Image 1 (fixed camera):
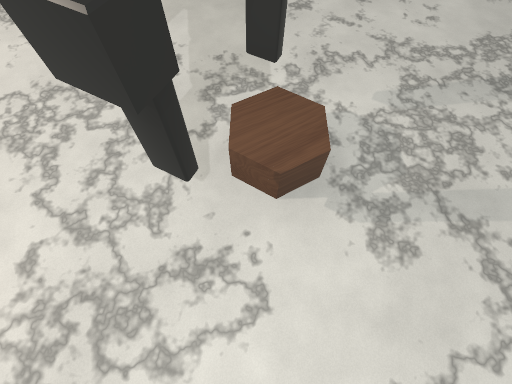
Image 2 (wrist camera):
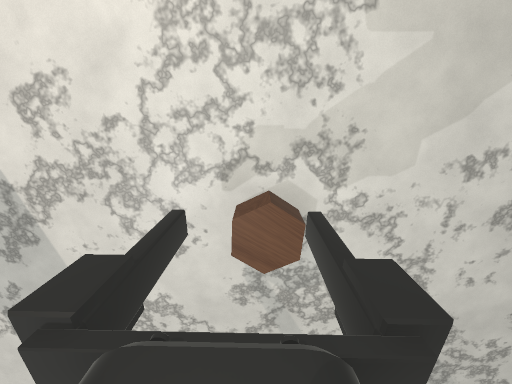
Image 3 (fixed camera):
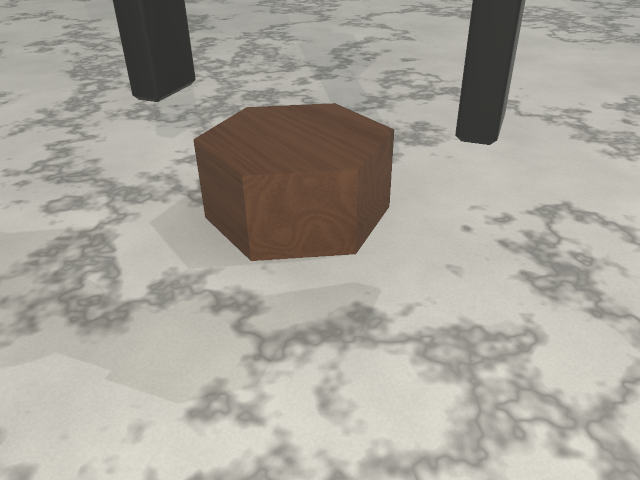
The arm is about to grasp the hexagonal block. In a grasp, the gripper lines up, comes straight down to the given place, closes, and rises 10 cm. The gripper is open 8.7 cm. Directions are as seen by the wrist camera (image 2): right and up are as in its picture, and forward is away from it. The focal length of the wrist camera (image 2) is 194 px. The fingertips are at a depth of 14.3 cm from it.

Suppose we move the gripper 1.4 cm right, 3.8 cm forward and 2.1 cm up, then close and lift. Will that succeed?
No

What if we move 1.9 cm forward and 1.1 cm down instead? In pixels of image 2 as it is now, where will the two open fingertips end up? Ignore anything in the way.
(195, 232) and (299, 233)

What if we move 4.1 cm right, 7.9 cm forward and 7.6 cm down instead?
(248, 278) and (324, 279)

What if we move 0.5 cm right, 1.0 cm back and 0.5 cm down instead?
(189, 232) and (316, 234)

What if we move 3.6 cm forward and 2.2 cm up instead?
(201, 191) and (295, 193)

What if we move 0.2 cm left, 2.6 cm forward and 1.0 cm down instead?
(195, 229) and (295, 230)

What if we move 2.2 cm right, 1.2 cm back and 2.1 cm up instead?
(213, 193) and (342, 195)
